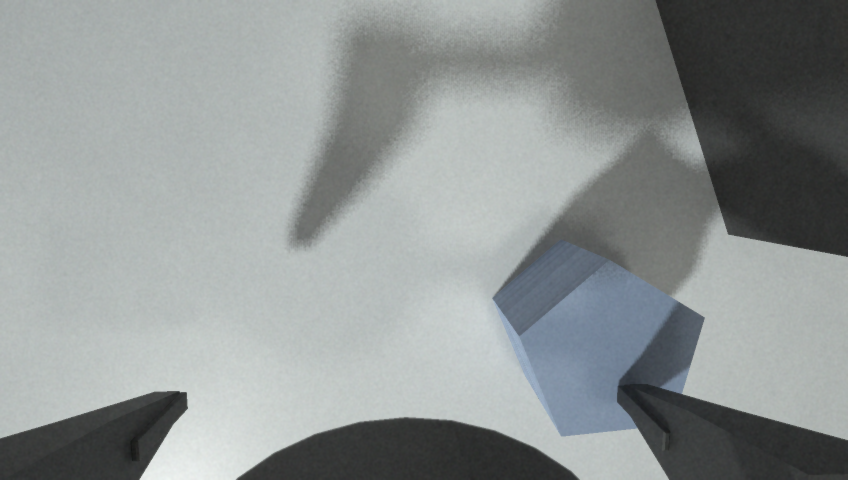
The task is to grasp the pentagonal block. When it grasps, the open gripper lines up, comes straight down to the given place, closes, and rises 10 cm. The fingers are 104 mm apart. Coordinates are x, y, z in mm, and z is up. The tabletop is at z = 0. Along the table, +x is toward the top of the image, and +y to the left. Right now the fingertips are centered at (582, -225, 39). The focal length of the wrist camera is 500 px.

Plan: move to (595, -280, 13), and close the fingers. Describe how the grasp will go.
It's held firmly, and lifts cleanly.

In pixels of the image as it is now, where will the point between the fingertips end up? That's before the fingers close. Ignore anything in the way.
(591, 310)

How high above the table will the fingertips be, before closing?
13 mm

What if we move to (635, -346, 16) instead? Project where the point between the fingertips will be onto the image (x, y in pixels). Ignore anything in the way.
(833, 174)

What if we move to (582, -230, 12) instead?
(424, 356)
